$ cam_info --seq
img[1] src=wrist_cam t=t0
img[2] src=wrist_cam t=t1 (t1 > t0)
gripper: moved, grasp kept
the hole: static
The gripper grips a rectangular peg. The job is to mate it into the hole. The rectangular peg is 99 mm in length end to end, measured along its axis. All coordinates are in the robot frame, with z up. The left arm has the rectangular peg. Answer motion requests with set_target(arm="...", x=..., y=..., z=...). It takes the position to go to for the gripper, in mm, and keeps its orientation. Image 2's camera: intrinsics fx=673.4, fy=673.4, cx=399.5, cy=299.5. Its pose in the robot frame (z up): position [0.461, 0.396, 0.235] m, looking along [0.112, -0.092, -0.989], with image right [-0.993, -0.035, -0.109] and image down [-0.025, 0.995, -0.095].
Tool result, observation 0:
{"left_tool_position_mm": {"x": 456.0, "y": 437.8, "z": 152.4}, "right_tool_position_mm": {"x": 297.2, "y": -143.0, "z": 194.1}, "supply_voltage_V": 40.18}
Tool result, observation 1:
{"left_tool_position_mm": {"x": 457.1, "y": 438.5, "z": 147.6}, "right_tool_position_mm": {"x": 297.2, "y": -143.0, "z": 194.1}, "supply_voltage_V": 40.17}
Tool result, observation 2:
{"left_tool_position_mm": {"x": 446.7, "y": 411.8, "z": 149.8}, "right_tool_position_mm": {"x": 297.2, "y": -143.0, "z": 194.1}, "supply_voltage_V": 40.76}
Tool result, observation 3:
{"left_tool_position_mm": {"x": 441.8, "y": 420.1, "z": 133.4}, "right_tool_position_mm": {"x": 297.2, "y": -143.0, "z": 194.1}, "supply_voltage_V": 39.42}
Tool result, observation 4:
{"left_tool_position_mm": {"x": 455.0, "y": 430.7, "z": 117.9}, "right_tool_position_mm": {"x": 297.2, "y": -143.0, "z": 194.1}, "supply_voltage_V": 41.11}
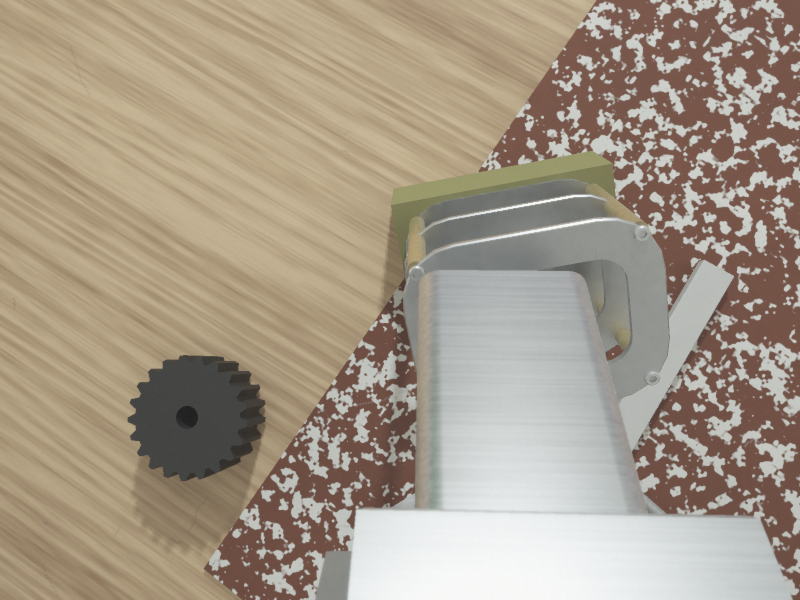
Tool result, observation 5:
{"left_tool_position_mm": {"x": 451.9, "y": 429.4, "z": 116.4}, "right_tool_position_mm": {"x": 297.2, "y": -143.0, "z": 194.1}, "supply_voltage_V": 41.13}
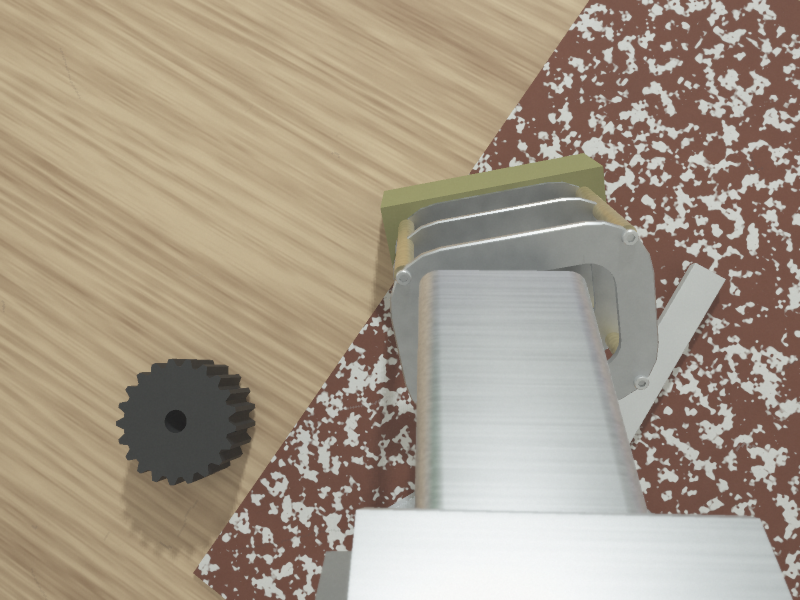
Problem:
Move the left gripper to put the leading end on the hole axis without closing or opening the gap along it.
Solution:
set_target(arm="left", x=441.4, y=437.4, z=111.4)
